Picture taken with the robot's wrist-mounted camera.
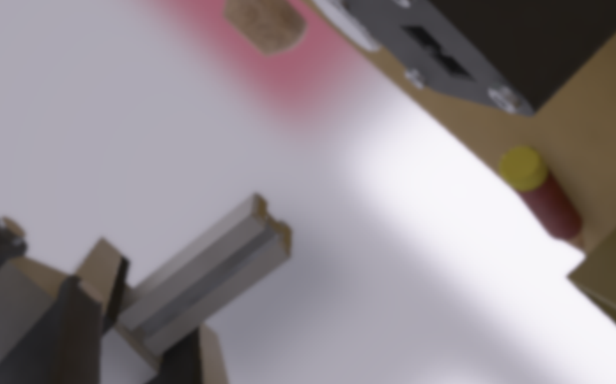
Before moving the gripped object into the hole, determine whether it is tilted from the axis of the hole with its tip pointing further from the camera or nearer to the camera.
Nearer

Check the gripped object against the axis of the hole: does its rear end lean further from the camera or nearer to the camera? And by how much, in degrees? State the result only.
10 degrees further
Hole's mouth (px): (437, 53)
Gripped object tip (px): (275, 221)

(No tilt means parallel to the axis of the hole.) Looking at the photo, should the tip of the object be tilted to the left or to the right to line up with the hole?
To the left.

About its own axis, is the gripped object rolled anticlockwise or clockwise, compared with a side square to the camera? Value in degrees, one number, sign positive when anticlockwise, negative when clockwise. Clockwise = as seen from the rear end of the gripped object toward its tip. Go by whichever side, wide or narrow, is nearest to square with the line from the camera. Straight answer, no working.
-16
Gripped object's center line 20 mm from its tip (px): (197, 281)

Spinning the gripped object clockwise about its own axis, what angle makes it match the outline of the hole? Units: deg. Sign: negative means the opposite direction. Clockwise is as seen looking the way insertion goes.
0

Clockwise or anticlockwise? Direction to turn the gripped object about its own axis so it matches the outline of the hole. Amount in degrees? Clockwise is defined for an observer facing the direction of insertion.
0 degrees

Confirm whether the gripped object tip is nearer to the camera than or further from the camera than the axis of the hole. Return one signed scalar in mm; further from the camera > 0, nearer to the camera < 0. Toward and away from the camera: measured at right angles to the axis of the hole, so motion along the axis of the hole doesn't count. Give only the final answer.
0.9
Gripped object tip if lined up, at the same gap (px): (275, 222)
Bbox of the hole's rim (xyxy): [402, 28, 474, 80]
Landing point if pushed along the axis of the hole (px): (436, 53)
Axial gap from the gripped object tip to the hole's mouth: 41.8 mm
